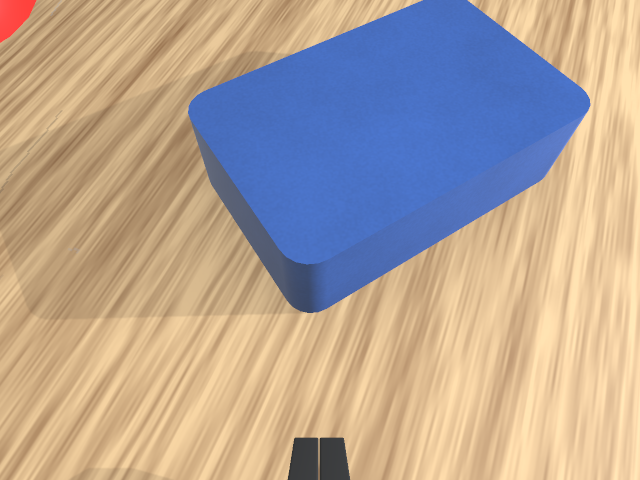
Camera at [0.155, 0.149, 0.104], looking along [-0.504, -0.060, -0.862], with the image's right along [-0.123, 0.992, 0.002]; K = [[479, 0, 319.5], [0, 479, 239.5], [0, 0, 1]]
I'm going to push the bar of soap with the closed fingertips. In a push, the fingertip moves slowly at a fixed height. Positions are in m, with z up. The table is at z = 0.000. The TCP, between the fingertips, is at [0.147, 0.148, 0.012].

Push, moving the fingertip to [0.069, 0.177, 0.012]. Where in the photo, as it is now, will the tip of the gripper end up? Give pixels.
[473, 146]

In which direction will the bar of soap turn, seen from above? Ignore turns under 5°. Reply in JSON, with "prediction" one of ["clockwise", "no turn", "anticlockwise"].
{"prediction": "anticlockwise"}
